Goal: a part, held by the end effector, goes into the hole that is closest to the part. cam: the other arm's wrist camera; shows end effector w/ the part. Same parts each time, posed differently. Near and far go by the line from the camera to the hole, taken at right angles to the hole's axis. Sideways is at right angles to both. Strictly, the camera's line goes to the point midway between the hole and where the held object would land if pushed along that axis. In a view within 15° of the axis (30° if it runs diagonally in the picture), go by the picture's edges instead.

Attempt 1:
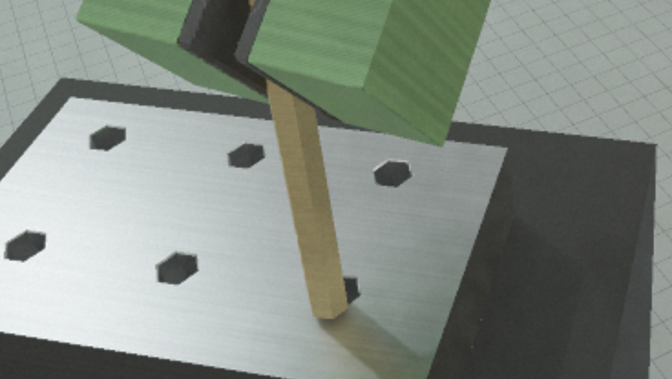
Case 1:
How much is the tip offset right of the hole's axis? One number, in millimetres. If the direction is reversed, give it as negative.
-1.8
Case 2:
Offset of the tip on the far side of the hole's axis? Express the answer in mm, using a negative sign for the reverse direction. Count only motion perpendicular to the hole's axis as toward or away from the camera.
-2.6
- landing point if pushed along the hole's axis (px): [329, 309]

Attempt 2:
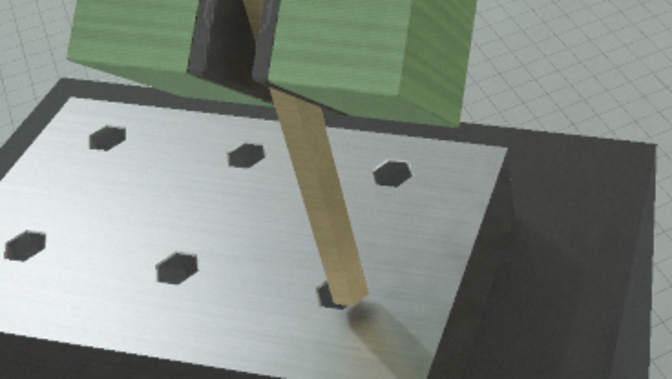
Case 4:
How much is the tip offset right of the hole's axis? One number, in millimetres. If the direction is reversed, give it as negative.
1.5
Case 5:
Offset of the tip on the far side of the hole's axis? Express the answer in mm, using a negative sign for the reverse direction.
-2.9
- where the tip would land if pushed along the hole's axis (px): [353, 303]

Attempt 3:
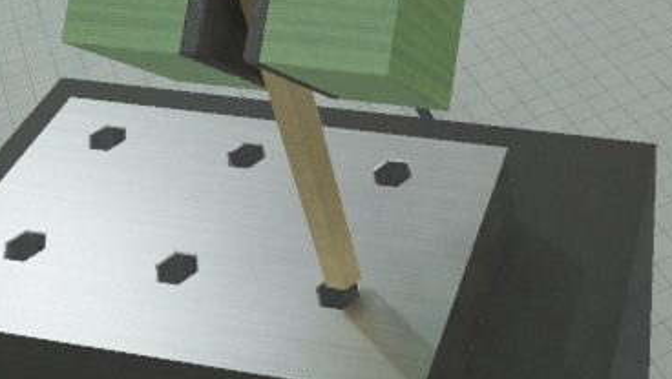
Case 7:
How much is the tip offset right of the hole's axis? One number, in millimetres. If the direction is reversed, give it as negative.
1.2
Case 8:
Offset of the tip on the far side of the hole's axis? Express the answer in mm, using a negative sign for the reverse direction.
0.0
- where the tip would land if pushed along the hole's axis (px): [346, 288]

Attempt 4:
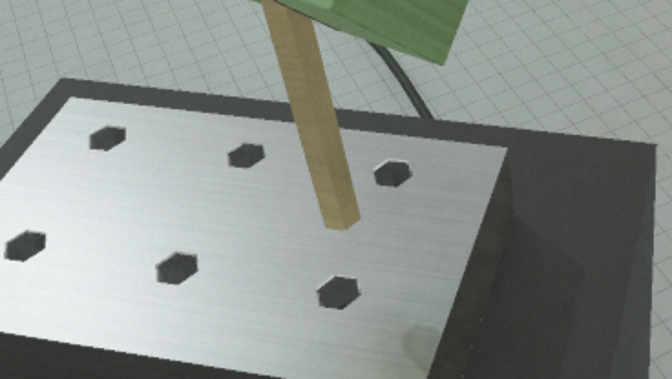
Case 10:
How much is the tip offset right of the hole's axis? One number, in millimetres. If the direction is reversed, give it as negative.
3.1
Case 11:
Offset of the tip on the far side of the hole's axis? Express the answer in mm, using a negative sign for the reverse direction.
1.0
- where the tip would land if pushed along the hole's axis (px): [358, 279]

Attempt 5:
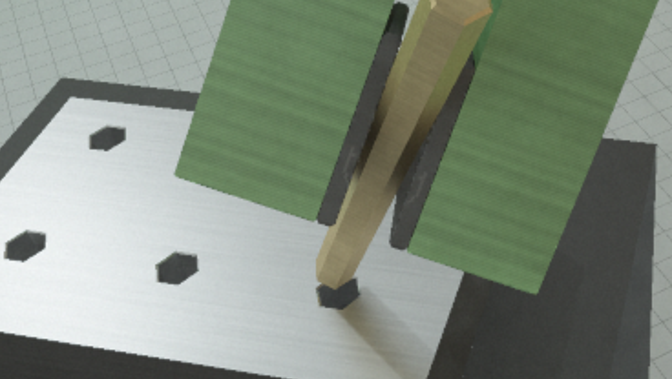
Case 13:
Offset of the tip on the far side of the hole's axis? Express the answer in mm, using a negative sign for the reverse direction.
1.4
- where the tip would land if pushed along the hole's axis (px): [337, 284]

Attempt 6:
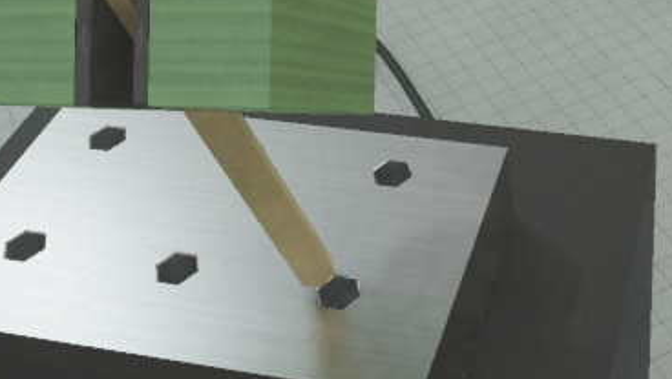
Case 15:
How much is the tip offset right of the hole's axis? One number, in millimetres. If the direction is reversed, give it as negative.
-1.9
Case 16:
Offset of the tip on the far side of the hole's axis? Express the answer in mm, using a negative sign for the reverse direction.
2.0
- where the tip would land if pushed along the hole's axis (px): [322, 285]

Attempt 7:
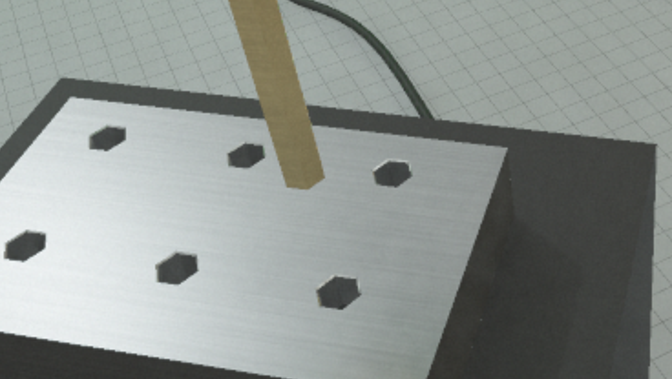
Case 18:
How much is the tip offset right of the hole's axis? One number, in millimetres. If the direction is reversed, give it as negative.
0.0
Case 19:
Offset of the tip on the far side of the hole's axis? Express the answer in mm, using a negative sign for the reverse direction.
0.0
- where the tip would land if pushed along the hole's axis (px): [338, 291]

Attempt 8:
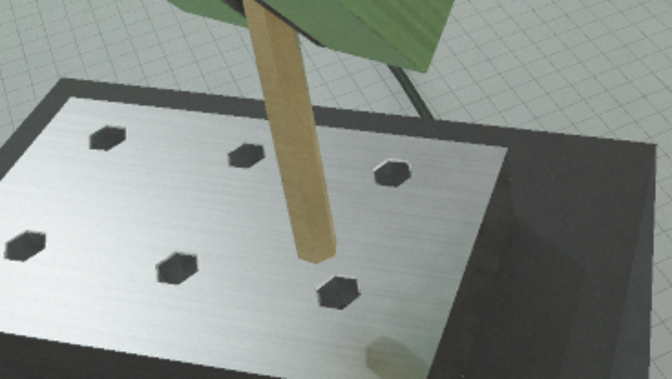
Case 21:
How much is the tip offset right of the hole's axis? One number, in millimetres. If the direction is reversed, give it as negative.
-1.1
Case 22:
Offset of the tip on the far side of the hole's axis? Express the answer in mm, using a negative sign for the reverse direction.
-1.6
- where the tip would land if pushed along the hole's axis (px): [333, 302]
